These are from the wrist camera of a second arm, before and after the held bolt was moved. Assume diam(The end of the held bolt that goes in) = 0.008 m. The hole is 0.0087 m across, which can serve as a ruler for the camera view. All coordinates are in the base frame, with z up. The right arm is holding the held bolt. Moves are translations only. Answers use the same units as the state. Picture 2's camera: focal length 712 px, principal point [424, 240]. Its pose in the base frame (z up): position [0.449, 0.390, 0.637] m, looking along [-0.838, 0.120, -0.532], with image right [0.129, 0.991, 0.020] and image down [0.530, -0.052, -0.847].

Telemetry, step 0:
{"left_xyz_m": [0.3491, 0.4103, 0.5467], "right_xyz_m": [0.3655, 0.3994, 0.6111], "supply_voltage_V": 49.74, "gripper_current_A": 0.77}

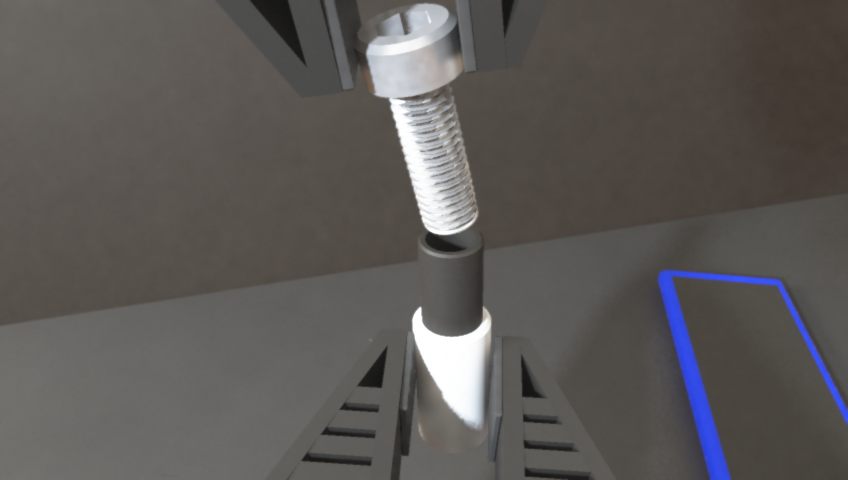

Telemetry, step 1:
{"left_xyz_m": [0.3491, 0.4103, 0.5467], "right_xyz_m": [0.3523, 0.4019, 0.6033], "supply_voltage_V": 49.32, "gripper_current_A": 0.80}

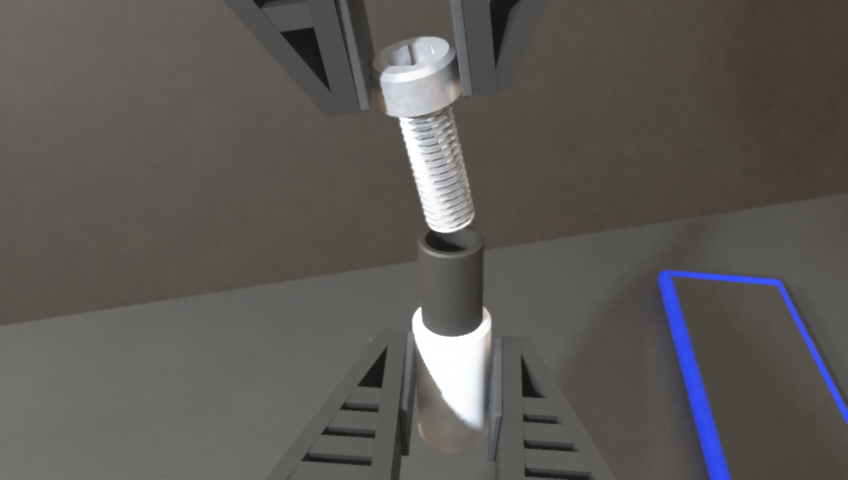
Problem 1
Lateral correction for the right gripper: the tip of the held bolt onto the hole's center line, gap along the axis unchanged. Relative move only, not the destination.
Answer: [-0.0023, 0.0002, 0.0000]

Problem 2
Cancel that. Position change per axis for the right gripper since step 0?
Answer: [-0.0132, 0.0025, -0.0078]

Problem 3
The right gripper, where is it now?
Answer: [0.3523, 0.4019, 0.6033]
